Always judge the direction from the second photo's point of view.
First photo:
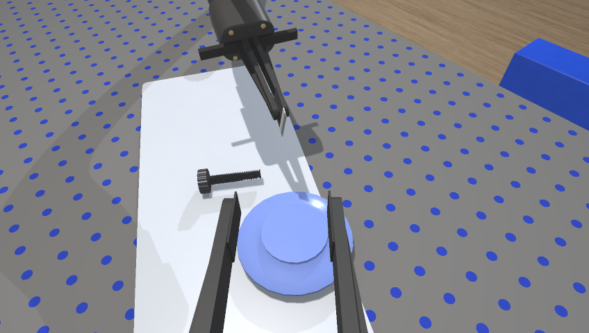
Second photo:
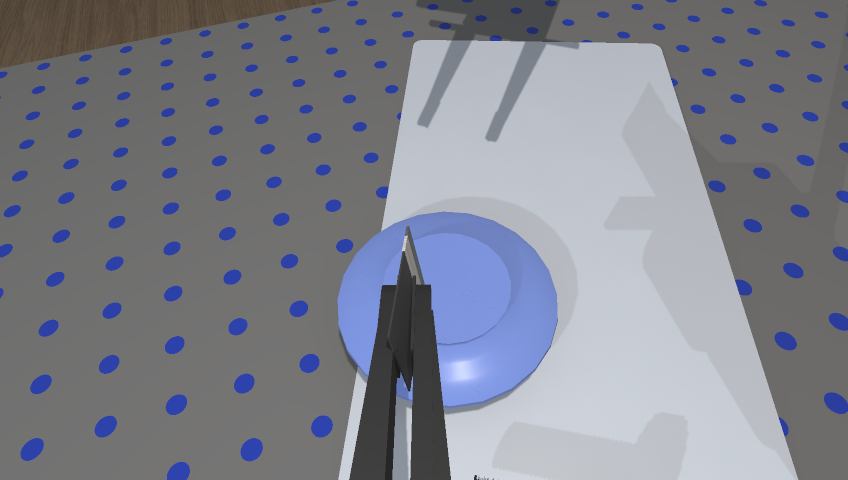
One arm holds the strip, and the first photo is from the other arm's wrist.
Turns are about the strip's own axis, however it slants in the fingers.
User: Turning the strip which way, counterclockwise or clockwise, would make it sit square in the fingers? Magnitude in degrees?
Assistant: Clockwise, 9°
